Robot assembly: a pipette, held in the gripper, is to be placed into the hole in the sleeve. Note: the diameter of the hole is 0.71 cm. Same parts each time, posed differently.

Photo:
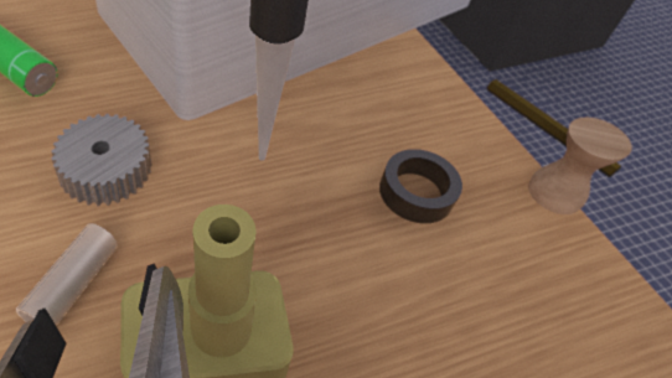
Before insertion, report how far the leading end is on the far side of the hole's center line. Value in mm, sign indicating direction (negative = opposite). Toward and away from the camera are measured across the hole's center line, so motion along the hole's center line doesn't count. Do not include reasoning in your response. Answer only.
-2
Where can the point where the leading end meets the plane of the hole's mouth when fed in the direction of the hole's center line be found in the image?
(253, 238)

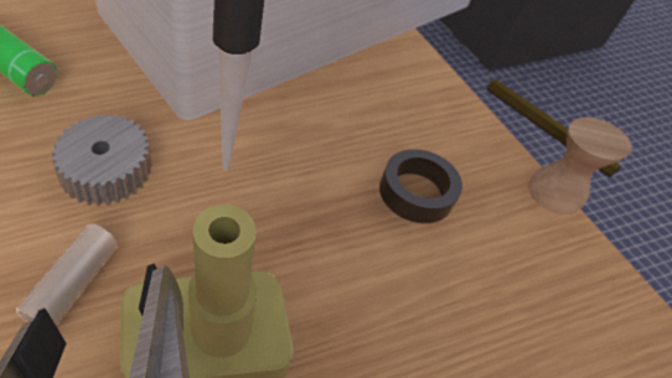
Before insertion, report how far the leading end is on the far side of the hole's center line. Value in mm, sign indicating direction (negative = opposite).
2
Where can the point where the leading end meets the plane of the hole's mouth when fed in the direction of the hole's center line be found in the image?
(224, 221)

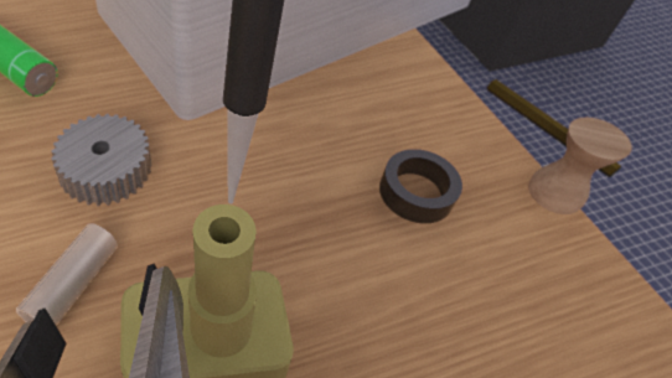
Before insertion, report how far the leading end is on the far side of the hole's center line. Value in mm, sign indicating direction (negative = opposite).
3
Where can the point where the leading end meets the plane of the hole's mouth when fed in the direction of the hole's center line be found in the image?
(229, 219)

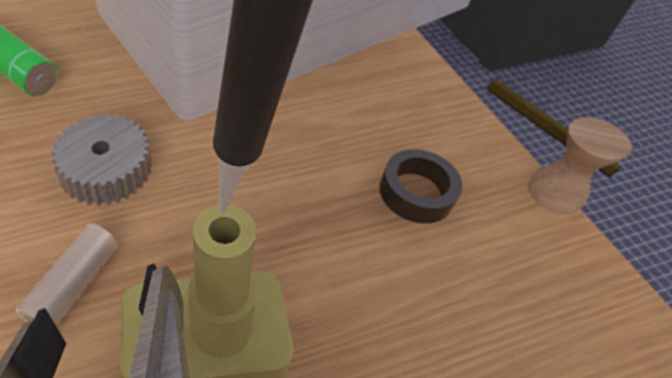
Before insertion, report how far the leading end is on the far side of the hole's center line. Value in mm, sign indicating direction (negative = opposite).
-3
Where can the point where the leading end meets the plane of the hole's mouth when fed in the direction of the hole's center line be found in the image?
(221, 243)
